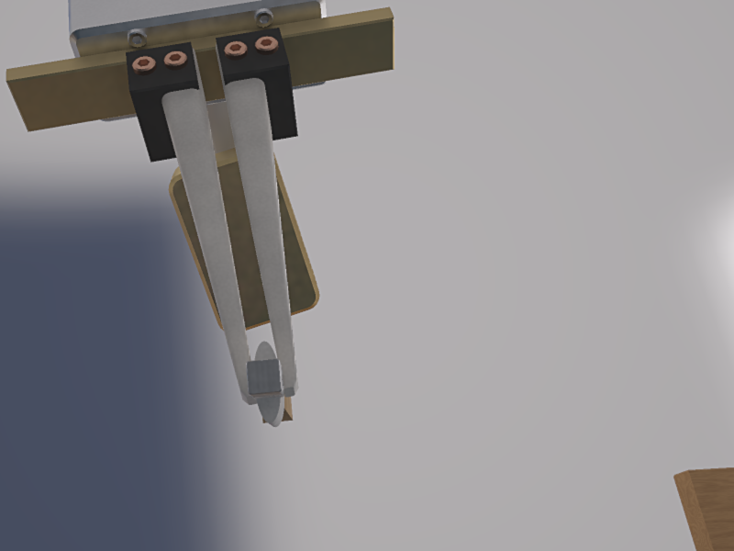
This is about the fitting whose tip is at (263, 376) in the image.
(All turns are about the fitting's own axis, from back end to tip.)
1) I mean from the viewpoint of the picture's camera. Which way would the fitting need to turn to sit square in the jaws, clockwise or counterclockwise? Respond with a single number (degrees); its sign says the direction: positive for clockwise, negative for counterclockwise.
-6.6
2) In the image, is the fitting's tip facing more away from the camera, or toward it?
toward
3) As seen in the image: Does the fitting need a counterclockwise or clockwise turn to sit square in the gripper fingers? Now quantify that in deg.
6.6° counterclockwise
